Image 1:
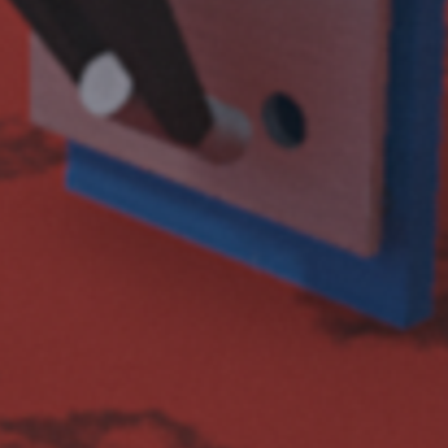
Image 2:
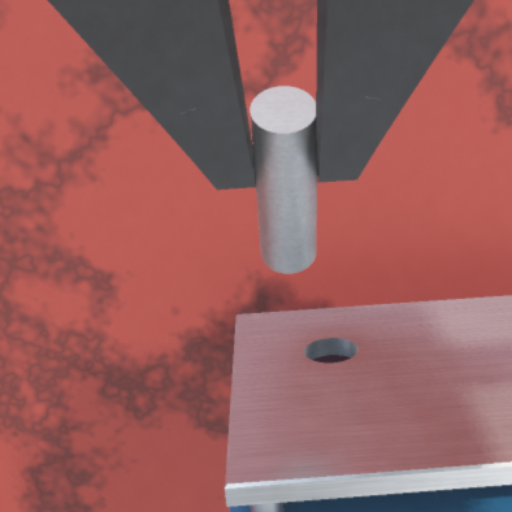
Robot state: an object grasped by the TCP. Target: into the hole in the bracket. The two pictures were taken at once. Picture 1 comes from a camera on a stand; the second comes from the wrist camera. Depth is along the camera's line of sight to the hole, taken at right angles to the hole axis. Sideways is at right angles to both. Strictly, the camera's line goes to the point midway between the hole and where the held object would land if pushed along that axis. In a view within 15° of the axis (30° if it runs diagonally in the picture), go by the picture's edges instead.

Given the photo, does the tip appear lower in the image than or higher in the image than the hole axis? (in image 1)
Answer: Higher
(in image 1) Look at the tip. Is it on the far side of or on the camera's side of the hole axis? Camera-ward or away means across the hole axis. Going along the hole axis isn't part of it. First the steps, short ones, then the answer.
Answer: Image 1: tip at [226, 137], hole at [284, 120]
Image 2: tip at [288, 250], hole at [331, 350]
Let g be the gap along the axis, d the offset away from image 1's camera, and s the offset downward in image 1
s ≈ -1.2 mm
In image 1 it looks 9.4 mm out along the axis: 0.7 g + 0.71 d = 9.4
In image 2 it looks -6.3 mm across the axis (right is positive): 0.8 d - 0.6 s = -6.3
Solving: g = 22.3 mm, d = -8.8 mm
=> Camera's side
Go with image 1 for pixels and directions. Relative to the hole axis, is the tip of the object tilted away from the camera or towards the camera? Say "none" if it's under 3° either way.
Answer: Away
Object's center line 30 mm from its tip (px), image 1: [116, 89]
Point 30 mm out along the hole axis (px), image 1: [162, 173]
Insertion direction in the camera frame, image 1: [0.72, -0.19, 0.66]
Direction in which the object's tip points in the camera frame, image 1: [0.63, 0.34, 0.69]
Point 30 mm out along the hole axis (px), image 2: [323, 194]
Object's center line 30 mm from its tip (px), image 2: [284, 123]
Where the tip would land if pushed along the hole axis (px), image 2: [296, 368]
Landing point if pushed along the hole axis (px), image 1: [315, 99]
